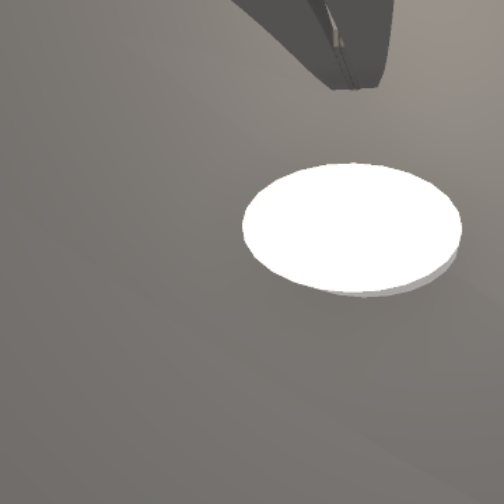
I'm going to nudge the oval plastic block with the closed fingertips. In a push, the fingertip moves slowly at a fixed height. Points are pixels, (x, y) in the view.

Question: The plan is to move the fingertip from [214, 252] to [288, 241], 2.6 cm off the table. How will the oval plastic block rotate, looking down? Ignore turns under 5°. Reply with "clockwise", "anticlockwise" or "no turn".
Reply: no turn
